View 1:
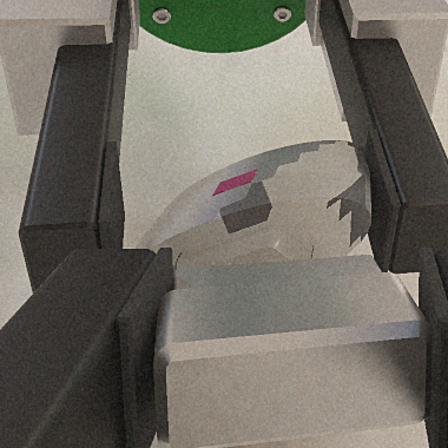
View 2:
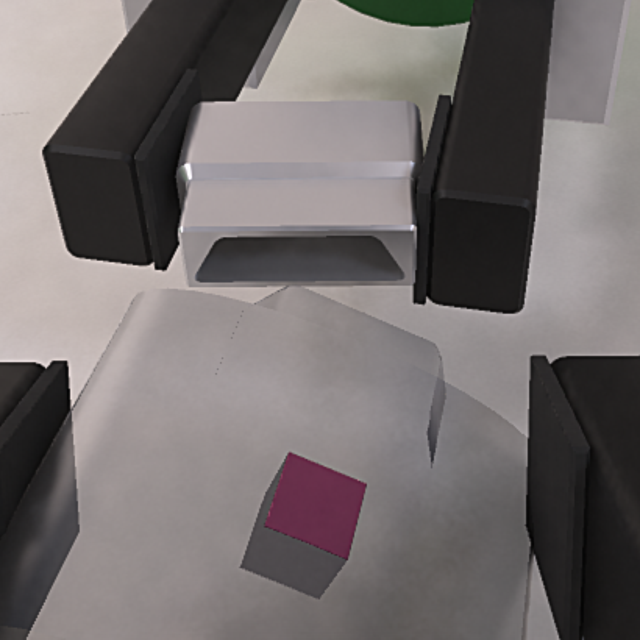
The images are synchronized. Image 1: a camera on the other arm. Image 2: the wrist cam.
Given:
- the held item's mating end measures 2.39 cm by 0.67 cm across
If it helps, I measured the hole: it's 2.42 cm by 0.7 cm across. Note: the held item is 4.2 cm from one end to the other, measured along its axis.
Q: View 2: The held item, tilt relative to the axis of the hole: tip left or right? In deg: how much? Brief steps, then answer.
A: Tip at [355, 331]
30 mm back along its center line: [278, 587]
If it were straight, that would be at [355, 596]
The difference has a component of 78.1 px left
At about 11.88 px/mm, that's 78.1 / 11.88 = 6.6 mm
Its back end leans asin(6.6 / 30) = 13° that way, so its tip points right
=> right, 13 degrees
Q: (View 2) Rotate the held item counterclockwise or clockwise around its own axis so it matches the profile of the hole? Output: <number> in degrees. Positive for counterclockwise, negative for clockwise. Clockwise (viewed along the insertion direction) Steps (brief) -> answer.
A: Across its tip, its midline runs from [261, 291] to [448, 371]
Matched to the hole, that would run from [257, 316] to [457, 347]
So it's rolled about 21° clockwise
=> 21
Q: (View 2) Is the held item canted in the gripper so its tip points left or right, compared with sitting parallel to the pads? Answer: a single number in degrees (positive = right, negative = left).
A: 13
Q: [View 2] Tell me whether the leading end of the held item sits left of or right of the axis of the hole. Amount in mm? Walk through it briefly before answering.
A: Tip at [355, 331], hole at [298, 259]
Gap along the axis ≈ 9.2 mm
Pushed straight in, it lands at [355, 272]
Its miss has a component of 57.2 px right
Scale that way ≈ 8.79 px/mm
Offset = 57.2 / 8.79 = 6.5 mm
=> right, 6.5 mm
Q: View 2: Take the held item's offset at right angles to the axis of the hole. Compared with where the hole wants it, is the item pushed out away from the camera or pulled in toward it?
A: Pushed out
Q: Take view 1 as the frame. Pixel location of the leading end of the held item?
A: [225, 283]
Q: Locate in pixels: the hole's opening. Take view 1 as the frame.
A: [275, 293]
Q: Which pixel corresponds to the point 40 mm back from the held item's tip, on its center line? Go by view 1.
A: [261, 195]
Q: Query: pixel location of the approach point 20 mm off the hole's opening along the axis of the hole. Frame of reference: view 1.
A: [262, 239]
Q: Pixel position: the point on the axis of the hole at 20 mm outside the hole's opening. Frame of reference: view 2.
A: [289, 399]
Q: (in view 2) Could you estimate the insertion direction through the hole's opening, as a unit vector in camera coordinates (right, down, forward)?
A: [-0.02, -0.62, 0.79]
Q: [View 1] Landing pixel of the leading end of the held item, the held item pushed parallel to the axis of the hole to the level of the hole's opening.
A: [228, 311]
